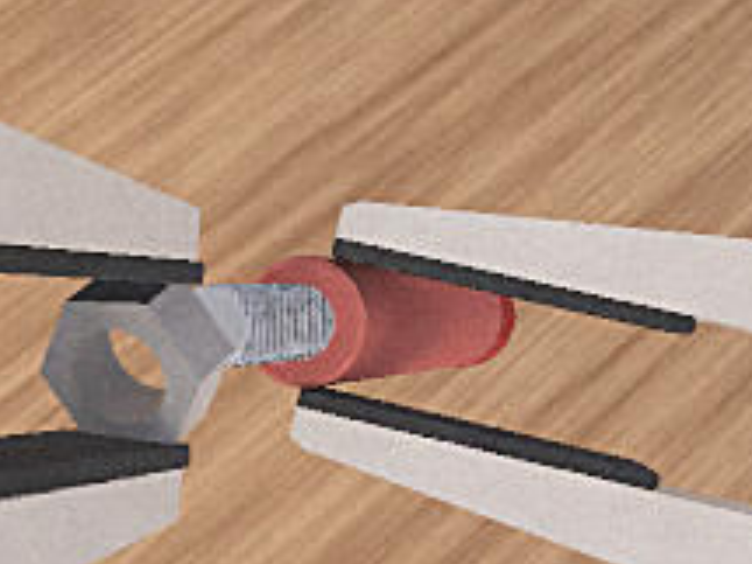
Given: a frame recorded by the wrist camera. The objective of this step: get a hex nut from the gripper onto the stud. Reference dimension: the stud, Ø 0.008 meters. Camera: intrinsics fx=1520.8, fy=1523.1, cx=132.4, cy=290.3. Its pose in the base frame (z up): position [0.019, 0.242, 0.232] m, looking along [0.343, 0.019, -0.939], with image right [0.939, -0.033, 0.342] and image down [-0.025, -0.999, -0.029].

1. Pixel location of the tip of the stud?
[209, 326]
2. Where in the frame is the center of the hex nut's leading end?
[154, 343]
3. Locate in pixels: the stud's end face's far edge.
[172, 328]
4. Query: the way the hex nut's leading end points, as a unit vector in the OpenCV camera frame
[0.45, -0.37, 0.82]
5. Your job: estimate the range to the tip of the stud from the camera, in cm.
14.0 cm
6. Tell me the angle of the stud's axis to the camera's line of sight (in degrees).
26°
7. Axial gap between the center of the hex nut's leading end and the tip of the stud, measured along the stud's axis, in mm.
13.5 mm
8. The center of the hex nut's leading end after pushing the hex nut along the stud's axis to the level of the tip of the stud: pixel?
[223, 338]
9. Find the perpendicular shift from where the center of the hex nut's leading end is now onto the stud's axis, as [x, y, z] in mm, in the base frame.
[-0.9, 1.2, -1.0]
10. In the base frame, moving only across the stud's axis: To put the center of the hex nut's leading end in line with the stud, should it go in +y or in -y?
+y
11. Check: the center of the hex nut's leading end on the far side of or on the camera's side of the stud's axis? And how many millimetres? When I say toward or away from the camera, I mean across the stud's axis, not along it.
camera's side, 1.3 mm
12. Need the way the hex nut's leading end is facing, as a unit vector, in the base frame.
[0.71, 0.37, -0.60]
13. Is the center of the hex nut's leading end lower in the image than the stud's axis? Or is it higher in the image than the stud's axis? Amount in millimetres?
lower, 1.2 mm
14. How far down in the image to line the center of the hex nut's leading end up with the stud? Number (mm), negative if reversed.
-1.2
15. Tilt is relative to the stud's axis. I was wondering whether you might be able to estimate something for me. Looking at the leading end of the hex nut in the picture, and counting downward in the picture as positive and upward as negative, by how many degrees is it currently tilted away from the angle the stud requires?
-22°
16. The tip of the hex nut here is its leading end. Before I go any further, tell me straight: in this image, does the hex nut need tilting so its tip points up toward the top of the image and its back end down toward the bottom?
No
